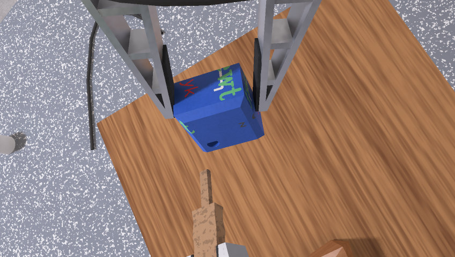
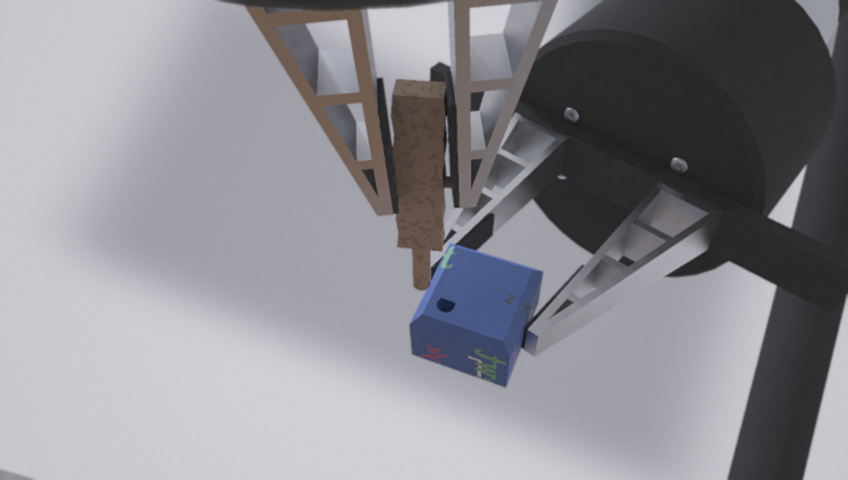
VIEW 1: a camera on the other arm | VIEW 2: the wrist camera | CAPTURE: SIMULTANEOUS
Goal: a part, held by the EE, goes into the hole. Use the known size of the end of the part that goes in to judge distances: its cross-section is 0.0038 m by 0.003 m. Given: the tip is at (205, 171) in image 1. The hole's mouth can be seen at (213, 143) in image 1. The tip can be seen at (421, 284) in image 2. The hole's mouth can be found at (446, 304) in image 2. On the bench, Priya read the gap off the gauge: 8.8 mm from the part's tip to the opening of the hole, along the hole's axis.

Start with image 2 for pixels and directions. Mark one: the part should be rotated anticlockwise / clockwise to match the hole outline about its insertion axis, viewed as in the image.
clockwise
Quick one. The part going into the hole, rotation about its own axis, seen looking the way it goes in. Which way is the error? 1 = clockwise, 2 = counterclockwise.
2
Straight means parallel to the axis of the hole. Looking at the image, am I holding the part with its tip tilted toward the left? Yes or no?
Yes
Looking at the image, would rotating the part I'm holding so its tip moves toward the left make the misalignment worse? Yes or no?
Yes
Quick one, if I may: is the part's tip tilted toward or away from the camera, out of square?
Toward
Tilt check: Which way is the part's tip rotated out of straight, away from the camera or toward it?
The tip is rotated 3° toward the camera.
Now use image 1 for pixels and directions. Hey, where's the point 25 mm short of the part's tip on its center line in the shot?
(209, 240)
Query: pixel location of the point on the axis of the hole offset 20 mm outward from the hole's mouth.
(218, 195)
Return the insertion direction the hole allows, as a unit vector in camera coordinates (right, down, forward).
[-0.10, -0.83, 0.56]
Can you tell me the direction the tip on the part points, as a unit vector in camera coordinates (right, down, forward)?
[-0.09, -0.79, 0.60]
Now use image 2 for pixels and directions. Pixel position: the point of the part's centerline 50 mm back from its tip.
(419, 98)
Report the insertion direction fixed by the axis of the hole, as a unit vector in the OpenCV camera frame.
[0.03, 0.63, 0.78]
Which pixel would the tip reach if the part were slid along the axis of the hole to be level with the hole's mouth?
(422, 306)
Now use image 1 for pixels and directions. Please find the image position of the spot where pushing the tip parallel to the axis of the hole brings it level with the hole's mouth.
(203, 150)
